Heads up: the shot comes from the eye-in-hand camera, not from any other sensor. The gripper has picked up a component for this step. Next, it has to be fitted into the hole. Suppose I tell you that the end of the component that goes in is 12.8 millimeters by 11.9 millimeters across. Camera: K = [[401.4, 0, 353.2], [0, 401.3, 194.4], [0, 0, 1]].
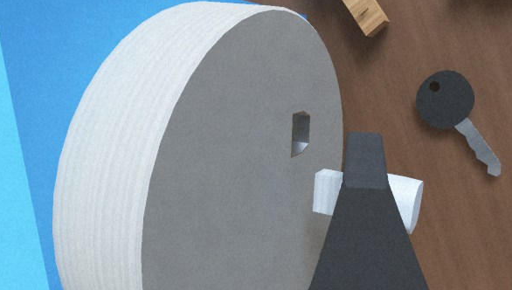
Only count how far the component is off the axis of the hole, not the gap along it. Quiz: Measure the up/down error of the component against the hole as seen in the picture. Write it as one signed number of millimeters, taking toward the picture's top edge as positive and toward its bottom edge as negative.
-16.5 mm

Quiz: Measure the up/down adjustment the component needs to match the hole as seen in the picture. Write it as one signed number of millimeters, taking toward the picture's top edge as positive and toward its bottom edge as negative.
+16.5 mm

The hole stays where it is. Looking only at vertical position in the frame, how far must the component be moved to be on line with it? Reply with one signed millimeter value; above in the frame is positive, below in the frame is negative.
+16.5 mm

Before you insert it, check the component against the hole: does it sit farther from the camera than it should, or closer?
Farther

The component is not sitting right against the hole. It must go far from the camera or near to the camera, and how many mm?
Near to the camera, by 4.9 mm.
